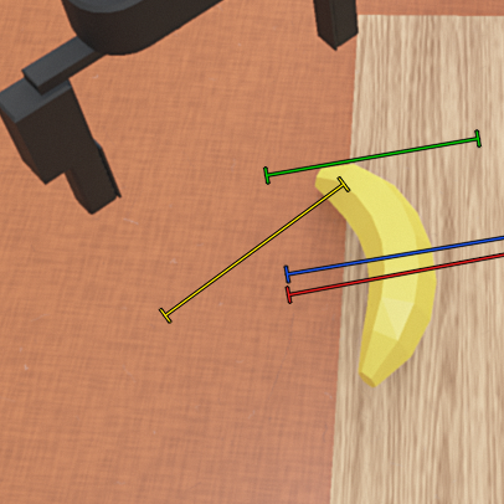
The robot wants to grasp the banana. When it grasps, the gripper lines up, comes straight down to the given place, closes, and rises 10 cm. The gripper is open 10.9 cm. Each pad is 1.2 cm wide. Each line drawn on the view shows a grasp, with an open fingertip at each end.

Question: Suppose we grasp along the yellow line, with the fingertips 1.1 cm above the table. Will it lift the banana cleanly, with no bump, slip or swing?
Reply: No.
